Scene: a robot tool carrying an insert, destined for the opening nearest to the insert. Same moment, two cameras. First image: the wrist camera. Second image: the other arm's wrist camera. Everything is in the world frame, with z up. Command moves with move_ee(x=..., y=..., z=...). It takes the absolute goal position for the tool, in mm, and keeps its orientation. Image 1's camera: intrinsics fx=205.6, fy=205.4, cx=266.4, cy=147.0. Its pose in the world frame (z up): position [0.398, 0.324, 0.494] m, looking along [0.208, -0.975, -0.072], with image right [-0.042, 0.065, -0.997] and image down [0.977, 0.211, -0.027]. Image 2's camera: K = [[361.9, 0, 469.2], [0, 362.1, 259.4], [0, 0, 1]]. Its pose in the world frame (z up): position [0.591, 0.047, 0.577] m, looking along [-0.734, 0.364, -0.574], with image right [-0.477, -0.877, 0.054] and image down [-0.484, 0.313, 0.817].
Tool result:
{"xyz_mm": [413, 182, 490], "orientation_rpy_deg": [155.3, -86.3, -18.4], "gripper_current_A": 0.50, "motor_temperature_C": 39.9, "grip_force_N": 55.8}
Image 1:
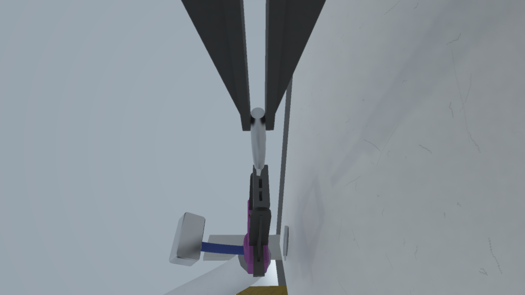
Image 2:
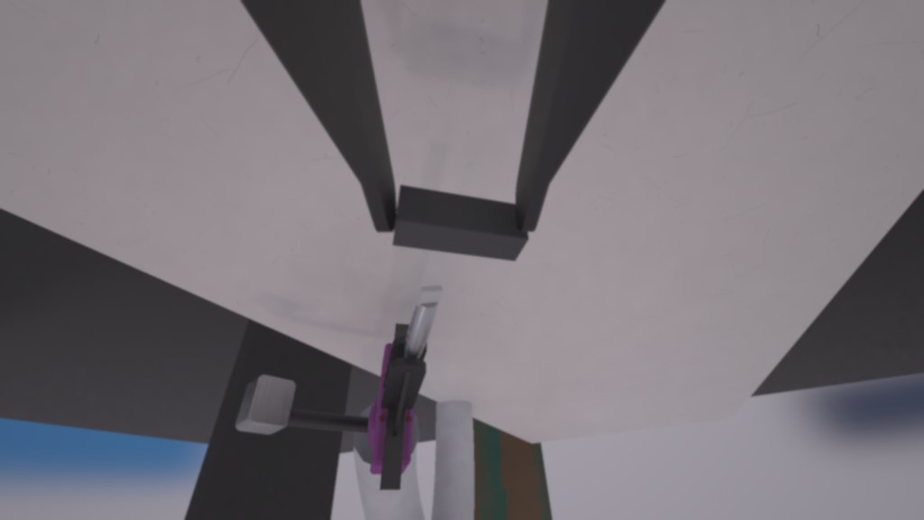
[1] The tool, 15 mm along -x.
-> move_ee(x=398, y=182, z=490)
